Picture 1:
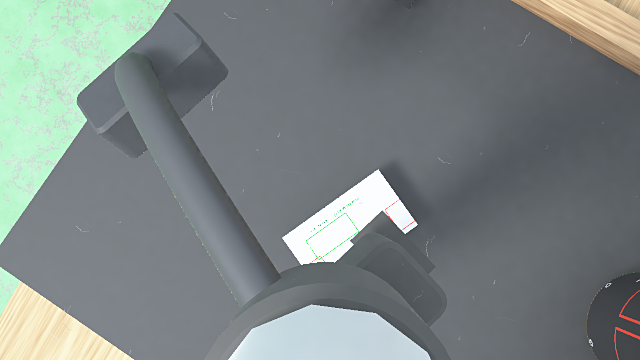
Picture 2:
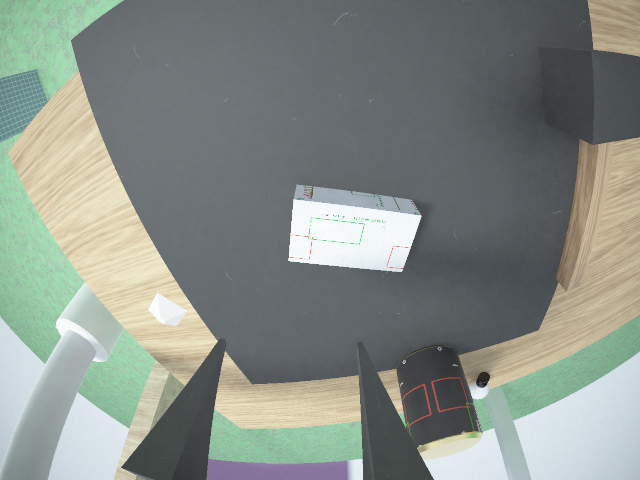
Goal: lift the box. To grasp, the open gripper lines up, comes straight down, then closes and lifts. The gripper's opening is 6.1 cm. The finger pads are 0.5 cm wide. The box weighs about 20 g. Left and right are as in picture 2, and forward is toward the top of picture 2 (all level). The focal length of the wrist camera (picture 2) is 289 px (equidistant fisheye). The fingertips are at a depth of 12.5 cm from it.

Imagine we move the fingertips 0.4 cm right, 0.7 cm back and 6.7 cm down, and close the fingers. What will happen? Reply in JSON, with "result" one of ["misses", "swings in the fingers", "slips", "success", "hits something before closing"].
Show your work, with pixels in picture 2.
Open fingertips: (258, 264) and (352, 264)
Their height above the table: 2.8 cm
Way in: clear.
Between the pads: nothing. They close 0.5 cm short of it.
Answer: {"result": "misses"}

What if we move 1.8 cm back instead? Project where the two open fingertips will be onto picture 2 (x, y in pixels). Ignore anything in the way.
(233, 361) and (353, 364)

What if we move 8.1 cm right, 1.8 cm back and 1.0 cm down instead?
(389, 347) and (488, 337)

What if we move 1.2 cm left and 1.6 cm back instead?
(211, 356) and (330, 362)

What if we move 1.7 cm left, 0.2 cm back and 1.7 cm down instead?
(203, 314) and (318, 318)
